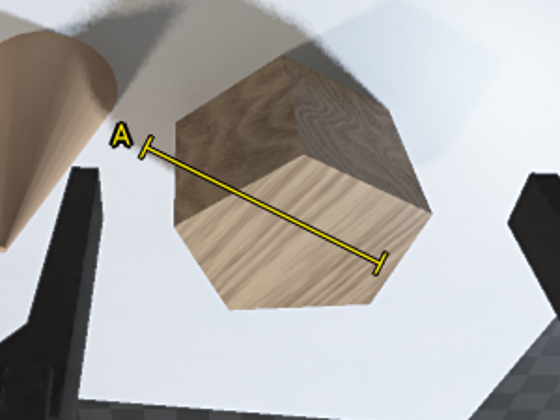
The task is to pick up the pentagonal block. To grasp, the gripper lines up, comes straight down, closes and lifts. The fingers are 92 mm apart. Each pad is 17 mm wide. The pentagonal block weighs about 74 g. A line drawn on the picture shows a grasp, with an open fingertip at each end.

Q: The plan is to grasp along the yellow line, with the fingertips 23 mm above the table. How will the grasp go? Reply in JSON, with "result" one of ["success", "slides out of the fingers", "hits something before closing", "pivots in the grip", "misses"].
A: {"result": "success"}
